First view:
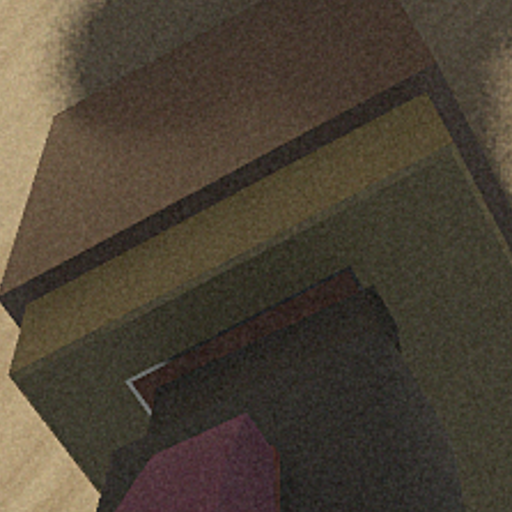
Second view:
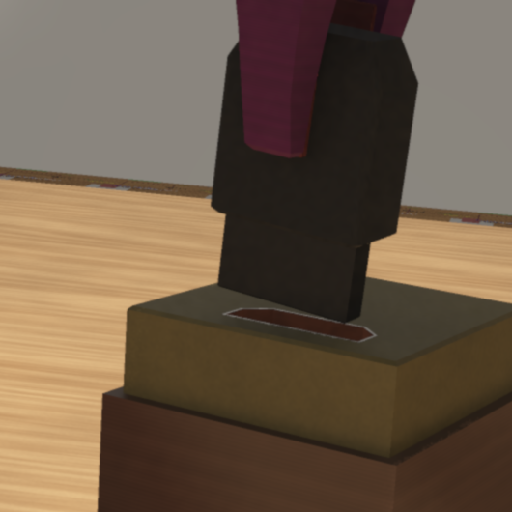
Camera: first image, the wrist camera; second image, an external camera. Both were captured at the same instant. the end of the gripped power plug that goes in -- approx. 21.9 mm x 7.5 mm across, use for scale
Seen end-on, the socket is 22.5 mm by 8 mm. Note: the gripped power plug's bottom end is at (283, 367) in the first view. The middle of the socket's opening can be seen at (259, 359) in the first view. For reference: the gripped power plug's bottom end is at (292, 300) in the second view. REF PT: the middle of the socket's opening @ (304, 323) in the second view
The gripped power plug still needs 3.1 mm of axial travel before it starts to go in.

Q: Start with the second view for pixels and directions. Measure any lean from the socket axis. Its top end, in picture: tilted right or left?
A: right

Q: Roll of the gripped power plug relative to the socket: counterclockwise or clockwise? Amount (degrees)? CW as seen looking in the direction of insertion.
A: 1° counterclockwise

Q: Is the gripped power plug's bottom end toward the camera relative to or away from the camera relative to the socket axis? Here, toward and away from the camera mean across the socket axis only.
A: away

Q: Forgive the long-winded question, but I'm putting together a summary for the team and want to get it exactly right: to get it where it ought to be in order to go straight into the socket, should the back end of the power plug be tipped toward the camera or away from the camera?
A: Away

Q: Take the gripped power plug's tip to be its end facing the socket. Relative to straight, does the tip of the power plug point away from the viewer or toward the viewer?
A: away

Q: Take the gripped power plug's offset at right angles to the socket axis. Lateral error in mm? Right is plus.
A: -2 mm

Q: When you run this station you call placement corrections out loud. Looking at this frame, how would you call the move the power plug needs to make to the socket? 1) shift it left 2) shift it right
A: 2
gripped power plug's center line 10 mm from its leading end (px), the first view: (280, 436)
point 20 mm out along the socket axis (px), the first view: (272, 501)
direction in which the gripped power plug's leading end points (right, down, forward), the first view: [0.02, -0.40, 0.92]
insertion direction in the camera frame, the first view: [-0.07, -0.39, 0.92]
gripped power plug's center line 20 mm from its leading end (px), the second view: (310, 168)
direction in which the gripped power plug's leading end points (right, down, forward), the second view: [-0.13, 0.96, 0.26]
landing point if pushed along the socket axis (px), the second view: (291, 320)
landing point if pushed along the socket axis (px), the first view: (281, 349)

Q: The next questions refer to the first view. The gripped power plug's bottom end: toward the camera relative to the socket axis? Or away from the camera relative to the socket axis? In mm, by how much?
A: 1 mm toward

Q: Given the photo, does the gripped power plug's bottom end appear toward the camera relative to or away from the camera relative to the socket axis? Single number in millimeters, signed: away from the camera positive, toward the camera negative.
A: -1
